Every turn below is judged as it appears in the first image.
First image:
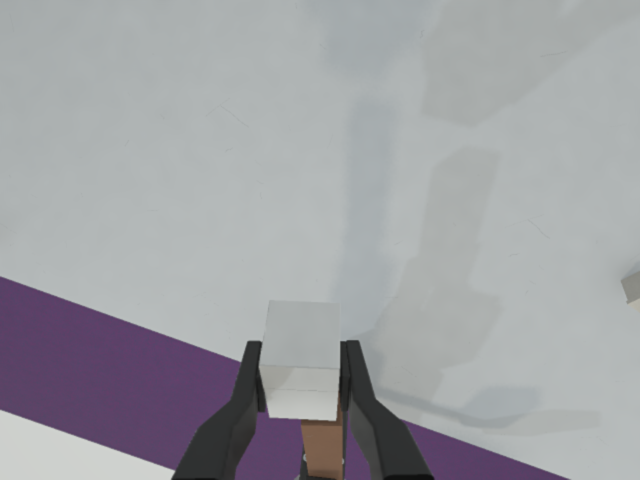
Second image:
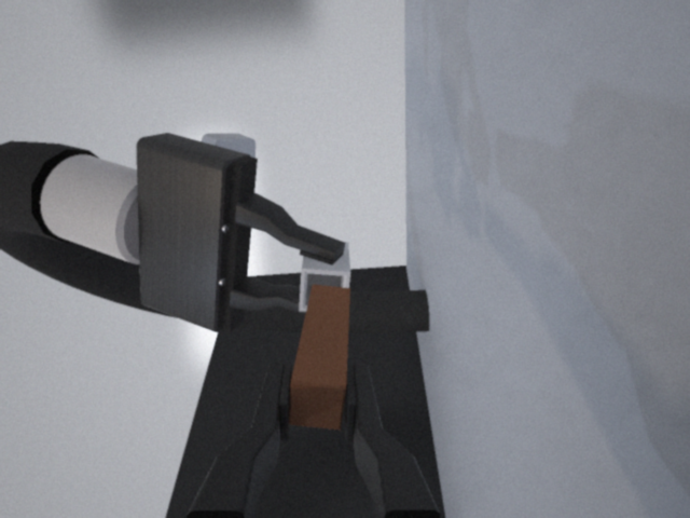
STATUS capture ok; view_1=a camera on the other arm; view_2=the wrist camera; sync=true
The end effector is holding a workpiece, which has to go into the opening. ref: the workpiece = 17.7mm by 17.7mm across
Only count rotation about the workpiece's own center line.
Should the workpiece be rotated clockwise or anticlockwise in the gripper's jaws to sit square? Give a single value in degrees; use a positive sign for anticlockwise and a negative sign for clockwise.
-3
